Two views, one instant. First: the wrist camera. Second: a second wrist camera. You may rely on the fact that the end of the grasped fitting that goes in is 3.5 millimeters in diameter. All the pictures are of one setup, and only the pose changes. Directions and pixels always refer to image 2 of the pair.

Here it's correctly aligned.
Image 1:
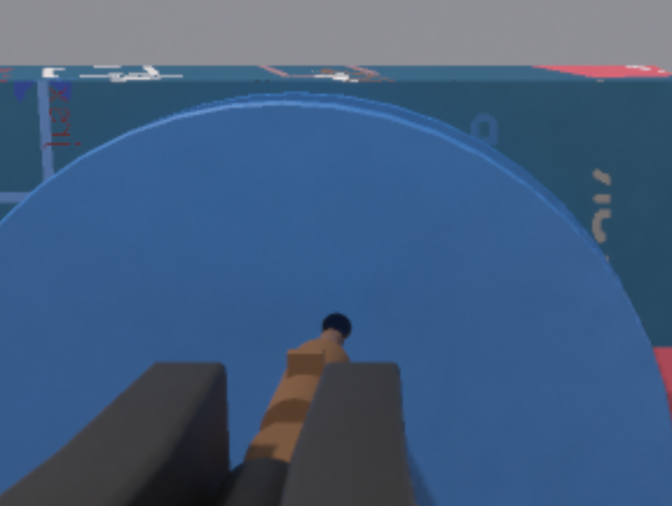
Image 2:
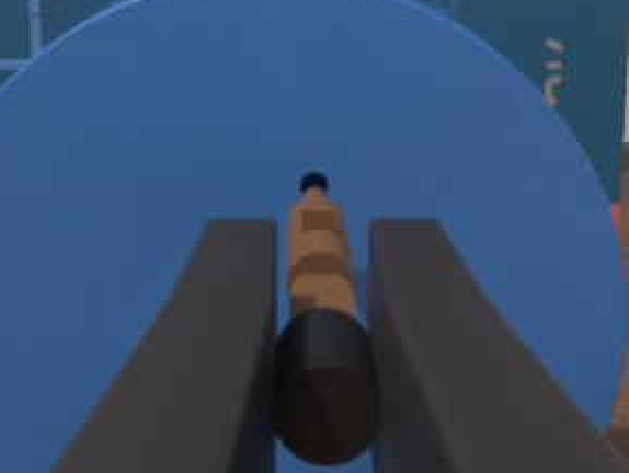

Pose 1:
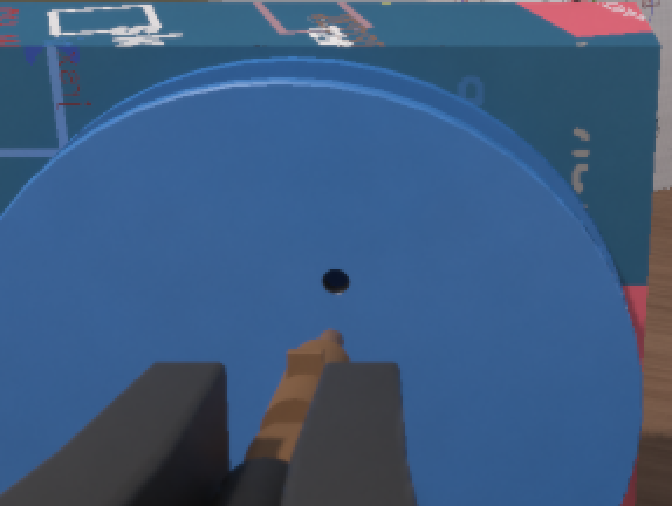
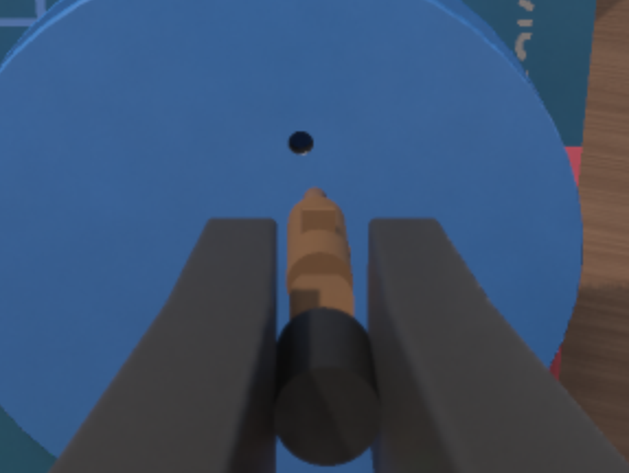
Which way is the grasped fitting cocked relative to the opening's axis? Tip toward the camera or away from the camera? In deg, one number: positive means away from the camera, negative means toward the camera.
11
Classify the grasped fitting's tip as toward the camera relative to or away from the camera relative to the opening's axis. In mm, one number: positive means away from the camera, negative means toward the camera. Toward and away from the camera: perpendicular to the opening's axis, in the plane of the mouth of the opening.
-2.2
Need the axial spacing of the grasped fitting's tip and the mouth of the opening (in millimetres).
25.5

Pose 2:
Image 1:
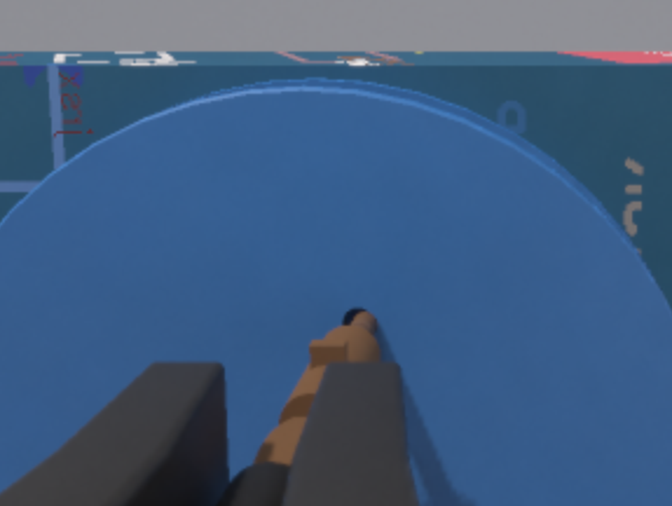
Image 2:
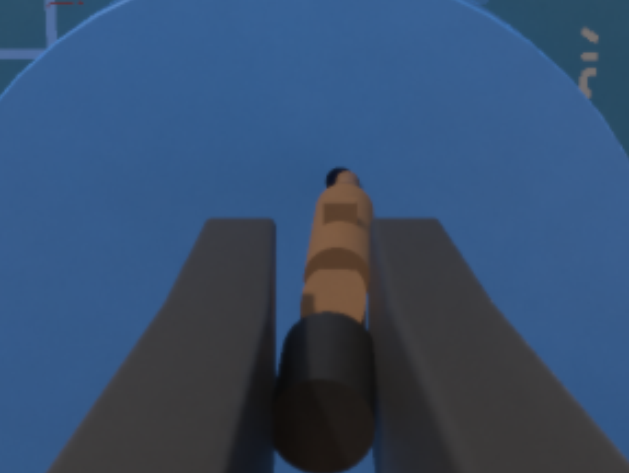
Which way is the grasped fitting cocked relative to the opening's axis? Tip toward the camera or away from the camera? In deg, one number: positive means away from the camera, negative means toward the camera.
-2
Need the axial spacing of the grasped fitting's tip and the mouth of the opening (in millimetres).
0.3
